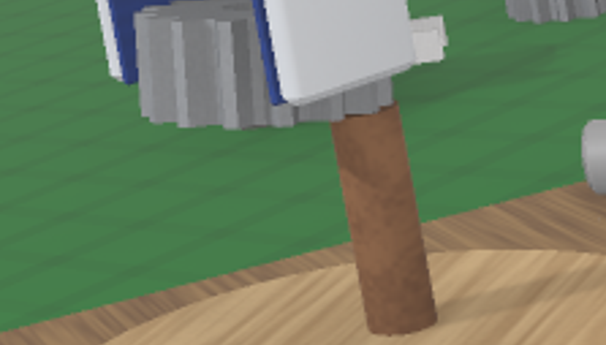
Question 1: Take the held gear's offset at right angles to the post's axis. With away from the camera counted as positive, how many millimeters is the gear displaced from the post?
-5 mm

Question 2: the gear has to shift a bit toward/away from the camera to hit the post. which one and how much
away, 5 mm

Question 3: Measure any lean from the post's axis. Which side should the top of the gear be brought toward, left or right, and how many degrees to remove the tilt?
Left, 7°

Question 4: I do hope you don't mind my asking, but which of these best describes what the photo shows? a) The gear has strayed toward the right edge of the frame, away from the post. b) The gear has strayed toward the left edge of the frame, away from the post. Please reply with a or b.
b

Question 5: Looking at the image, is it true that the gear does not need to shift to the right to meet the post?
No

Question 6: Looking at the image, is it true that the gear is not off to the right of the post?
Yes

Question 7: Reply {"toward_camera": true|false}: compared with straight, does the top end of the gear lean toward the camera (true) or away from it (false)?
{"toward_camera": false}
